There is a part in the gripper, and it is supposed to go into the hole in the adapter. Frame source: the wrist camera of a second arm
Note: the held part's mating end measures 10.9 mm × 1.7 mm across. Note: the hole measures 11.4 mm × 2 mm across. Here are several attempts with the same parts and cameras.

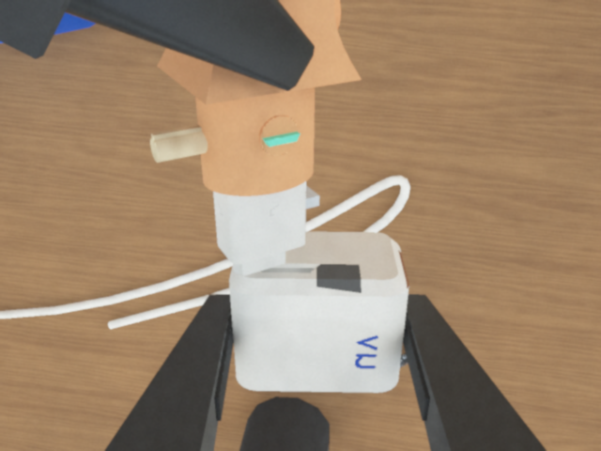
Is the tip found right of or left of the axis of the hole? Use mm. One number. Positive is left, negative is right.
4.4
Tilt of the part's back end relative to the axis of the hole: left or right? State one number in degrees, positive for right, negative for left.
0.2
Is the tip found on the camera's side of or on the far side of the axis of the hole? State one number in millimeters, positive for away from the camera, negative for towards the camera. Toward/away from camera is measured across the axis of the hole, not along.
-2.2
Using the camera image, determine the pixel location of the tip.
(262, 267)
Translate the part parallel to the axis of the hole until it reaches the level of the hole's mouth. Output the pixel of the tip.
(262, 275)
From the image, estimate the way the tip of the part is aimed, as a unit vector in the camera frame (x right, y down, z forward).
[-0.01, 0.86, 0.51]
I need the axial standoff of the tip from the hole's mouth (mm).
1.7

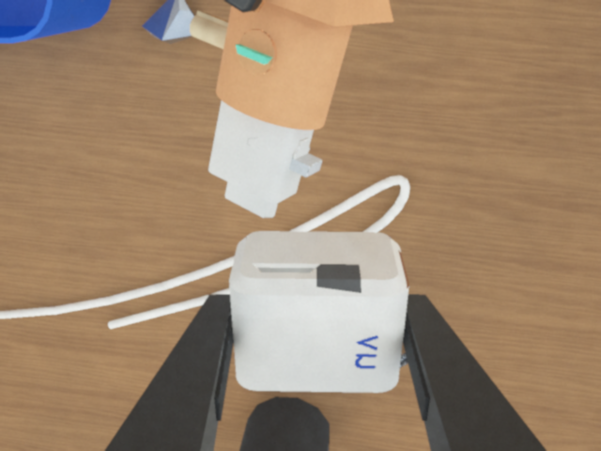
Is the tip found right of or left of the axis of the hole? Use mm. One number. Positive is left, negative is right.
7.0
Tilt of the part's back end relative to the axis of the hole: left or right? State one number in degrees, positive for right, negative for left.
14.2
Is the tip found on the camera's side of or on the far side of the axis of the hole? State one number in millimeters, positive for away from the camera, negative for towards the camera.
0.6
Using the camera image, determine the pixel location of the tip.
(246, 206)
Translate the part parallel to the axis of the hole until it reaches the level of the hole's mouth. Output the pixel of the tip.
(249, 267)
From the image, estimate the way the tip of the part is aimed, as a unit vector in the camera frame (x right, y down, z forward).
[-0.25, 0.84, 0.48]
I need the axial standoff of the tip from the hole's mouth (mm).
13.3

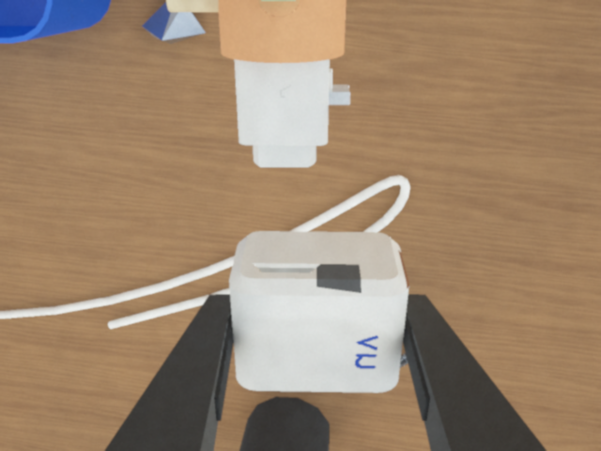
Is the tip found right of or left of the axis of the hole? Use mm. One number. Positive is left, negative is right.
0.0
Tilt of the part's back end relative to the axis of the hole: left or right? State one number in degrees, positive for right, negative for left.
0.0
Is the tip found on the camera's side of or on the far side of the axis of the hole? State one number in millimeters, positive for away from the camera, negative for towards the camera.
0.0
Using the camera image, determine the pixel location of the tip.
(284, 165)
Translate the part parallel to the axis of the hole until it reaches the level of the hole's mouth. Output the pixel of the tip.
(286, 268)
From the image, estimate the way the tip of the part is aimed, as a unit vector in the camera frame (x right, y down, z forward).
[0.00, 0.88, 0.48]
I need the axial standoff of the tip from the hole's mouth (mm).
21.3

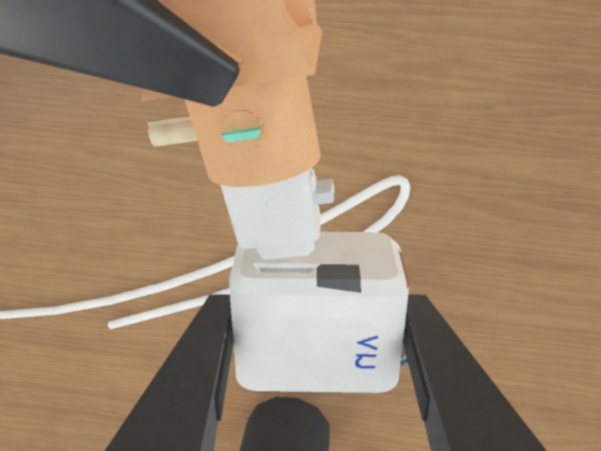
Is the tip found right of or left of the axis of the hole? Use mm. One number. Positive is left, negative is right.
-0.1
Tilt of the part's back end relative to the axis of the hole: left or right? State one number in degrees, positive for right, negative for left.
-10.6
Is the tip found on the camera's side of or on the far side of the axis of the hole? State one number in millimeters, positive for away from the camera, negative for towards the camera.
-1.8
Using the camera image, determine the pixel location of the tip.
(286, 254)
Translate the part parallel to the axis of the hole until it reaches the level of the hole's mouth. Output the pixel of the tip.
(286, 273)
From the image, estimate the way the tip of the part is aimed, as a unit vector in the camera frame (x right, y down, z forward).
[0.18, 0.82, 0.54]
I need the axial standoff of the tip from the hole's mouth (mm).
4.1

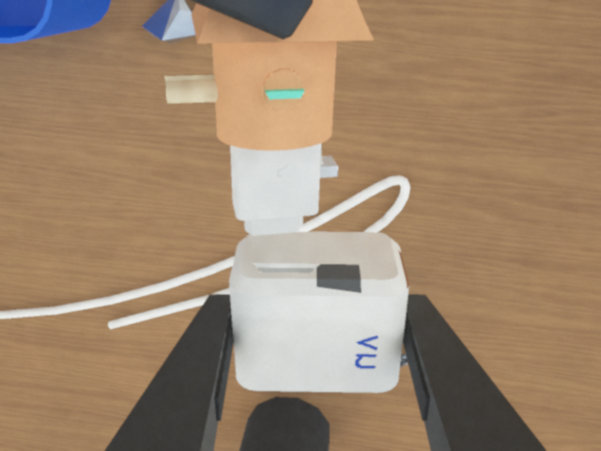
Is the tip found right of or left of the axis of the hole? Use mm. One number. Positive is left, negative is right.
2.0
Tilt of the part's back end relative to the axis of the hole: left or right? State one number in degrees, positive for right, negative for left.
1.4
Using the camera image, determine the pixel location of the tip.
(274, 231)
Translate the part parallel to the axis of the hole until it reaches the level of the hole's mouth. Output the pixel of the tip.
(275, 268)
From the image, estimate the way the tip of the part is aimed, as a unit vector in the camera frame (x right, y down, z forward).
[-0.02, 0.87, 0.50]
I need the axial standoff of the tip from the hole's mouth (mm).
8.1

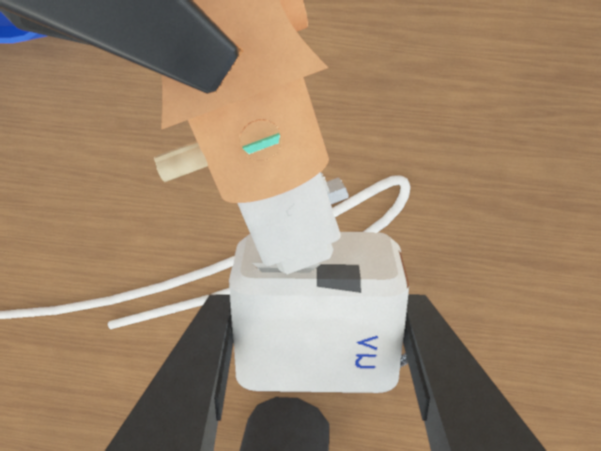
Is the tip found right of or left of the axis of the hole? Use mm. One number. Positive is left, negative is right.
-4.1
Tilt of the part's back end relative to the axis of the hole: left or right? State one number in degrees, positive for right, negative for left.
-17.4
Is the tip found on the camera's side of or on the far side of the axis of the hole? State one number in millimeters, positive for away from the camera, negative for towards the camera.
-2.3
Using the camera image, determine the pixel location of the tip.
(307, 264)
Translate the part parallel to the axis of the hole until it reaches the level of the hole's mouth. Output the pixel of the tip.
(307, 274)
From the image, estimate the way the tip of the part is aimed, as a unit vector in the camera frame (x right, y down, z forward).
[0.30, 0.82, 0.50]
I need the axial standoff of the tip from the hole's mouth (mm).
2.4

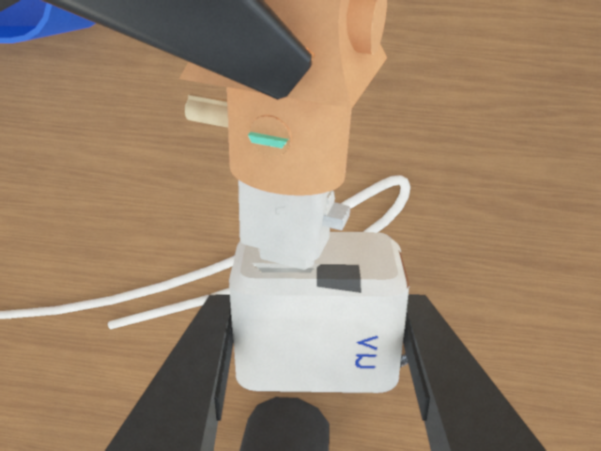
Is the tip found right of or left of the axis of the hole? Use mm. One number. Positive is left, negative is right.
0.3
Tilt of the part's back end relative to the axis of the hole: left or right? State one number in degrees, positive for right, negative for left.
2.1
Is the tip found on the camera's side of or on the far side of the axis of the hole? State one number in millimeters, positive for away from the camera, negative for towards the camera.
-3.3
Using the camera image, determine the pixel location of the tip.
(284, 261)
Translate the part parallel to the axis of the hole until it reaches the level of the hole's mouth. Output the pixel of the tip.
(284, 277)
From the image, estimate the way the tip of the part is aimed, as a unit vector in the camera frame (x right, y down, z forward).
[-0.04, 0.82, 0.57]
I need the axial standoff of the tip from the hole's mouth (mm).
3.6

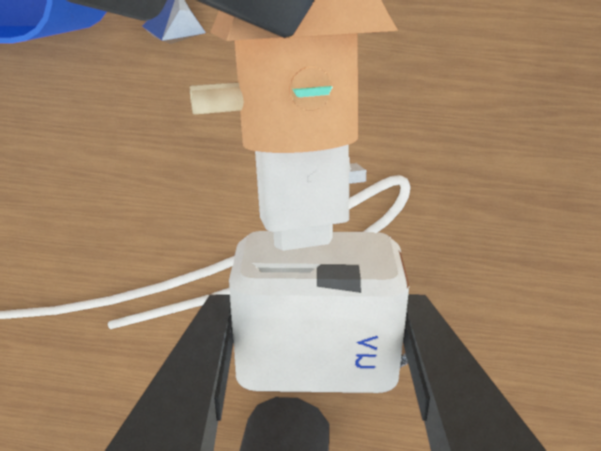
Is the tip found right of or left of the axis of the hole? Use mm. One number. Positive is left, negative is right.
-3.6
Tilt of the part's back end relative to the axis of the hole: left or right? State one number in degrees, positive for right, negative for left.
-2.2
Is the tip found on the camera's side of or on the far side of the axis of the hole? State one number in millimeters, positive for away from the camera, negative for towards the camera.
-4.0
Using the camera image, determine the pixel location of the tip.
(305, 245)
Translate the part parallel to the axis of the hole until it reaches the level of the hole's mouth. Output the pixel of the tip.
(304, 279)
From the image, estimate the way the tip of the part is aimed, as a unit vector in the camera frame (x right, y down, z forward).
[0.04, 0.92, 0.38]
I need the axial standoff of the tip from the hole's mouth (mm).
7.4
